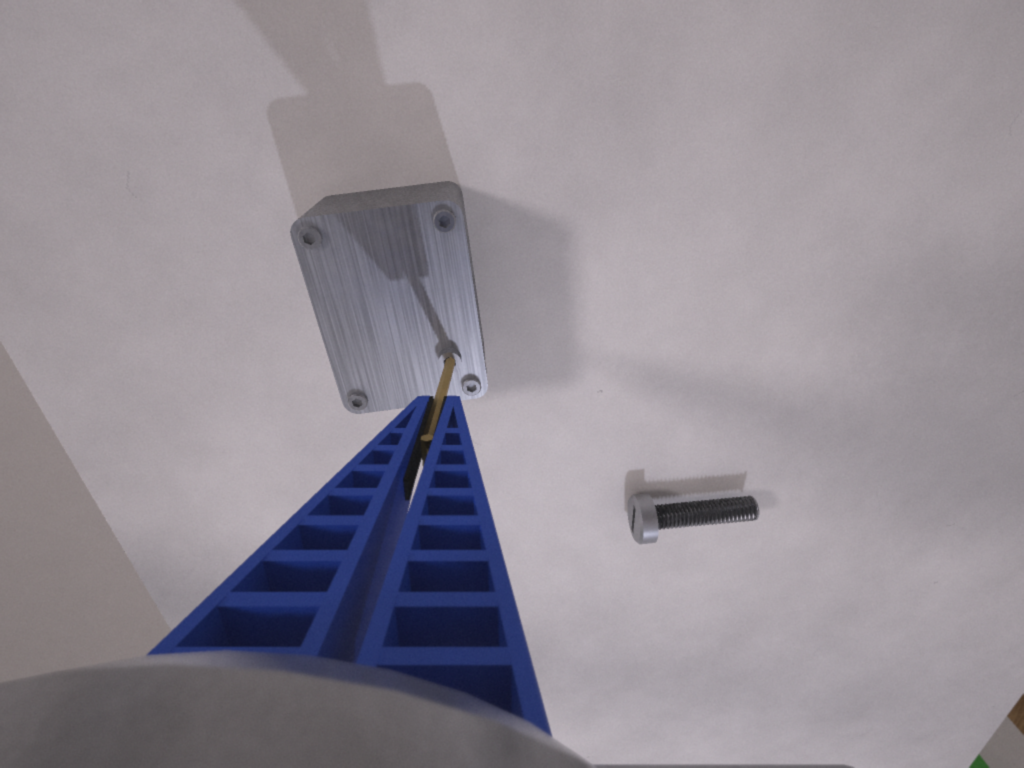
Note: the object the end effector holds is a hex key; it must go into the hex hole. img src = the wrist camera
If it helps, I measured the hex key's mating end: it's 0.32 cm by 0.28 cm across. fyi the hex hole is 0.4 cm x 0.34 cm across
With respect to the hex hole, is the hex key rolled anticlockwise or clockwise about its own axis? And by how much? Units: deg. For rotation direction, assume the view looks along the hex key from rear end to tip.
Clockwise, 6 degrees
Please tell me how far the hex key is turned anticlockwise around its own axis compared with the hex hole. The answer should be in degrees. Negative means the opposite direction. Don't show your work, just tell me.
-6
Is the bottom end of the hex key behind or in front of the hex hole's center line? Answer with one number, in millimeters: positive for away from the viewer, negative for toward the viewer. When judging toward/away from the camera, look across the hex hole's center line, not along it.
-1
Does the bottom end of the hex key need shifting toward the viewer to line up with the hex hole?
No
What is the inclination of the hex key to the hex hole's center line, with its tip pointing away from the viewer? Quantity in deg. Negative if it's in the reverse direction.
5
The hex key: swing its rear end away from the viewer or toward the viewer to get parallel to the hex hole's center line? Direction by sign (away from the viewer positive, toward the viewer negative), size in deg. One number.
5
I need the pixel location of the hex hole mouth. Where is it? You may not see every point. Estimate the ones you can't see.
(449, 362)
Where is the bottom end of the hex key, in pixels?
(450, 361)
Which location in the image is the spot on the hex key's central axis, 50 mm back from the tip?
(428, 441)
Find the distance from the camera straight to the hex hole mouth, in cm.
17.1 cm
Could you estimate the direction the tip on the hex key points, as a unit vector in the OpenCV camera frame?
[0.00, -0.41, 0.91]
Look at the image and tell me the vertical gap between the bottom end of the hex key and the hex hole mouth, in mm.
0 mm
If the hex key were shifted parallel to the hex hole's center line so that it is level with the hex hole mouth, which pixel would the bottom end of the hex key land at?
(450, 361)
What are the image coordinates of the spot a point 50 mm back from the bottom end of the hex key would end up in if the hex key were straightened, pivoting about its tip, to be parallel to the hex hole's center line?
(447, 456)
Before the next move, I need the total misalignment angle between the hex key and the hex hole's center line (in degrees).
7 degrees
